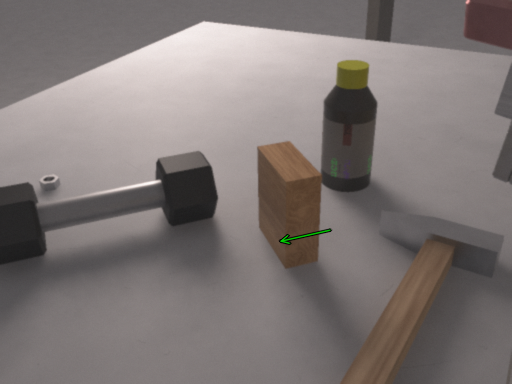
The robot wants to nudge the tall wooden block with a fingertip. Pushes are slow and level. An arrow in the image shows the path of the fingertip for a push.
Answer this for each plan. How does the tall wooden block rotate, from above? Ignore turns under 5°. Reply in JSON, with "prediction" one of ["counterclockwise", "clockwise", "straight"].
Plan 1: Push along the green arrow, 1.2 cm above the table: {"prediction": "clockwise"}
